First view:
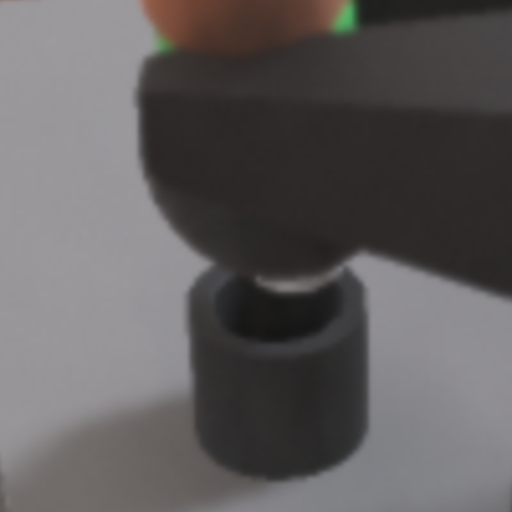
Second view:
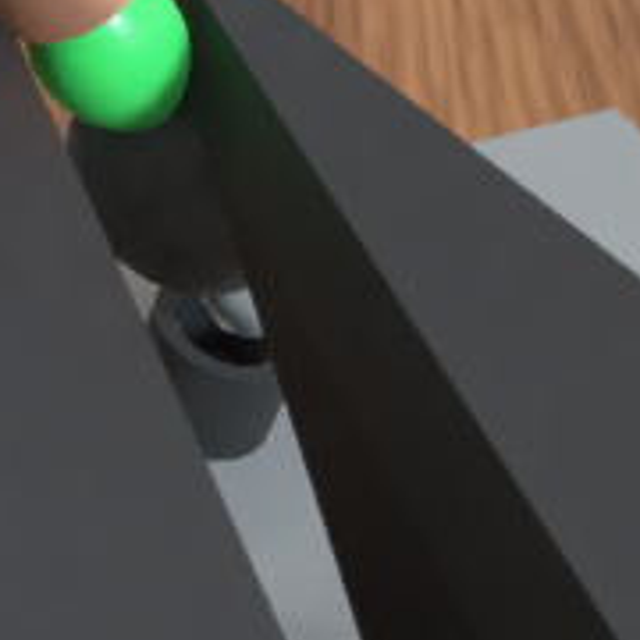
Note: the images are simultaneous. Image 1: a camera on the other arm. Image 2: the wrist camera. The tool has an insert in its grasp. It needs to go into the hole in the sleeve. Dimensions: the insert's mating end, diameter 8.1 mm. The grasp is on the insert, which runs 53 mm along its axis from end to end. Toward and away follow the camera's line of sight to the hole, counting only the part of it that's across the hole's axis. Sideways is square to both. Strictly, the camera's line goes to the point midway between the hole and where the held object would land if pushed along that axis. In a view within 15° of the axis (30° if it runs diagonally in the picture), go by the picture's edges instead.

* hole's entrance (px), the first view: (277, 300)
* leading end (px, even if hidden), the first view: (294, 237)
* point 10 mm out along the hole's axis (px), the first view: (271, 179)
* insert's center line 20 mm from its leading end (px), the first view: (272, 121)
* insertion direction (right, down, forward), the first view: [-0.05, 0.78, 0.63]
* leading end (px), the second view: (260, 296)
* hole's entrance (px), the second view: (230, 321)
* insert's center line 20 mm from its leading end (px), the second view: (172, 151)
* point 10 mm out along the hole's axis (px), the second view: (264, 241)
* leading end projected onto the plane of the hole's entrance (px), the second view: (244, 333)
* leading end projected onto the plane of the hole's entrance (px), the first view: (296, 294)
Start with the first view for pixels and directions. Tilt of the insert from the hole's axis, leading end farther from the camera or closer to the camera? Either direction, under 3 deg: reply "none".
farther
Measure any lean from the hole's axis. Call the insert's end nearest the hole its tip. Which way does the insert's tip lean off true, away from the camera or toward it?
Away
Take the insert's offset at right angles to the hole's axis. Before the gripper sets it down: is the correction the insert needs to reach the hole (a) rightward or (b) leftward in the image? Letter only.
b
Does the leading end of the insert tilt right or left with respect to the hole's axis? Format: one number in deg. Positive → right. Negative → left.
3
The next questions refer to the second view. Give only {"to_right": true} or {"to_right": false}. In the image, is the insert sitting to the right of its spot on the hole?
{"to_right": true}
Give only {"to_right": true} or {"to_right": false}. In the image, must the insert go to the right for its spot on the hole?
{"to_right": false}
